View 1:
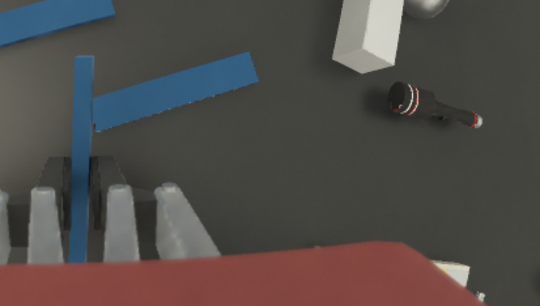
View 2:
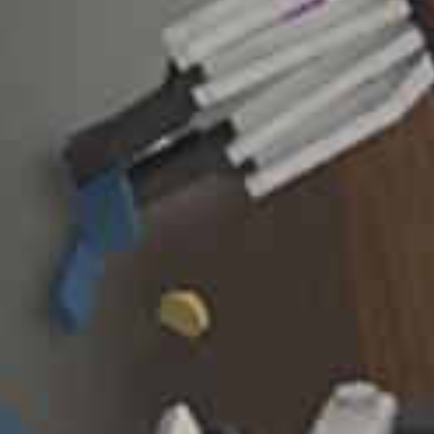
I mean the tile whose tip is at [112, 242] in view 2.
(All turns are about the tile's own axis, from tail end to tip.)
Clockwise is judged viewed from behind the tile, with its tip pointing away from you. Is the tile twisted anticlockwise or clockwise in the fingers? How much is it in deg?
Anticlockwise, 5°
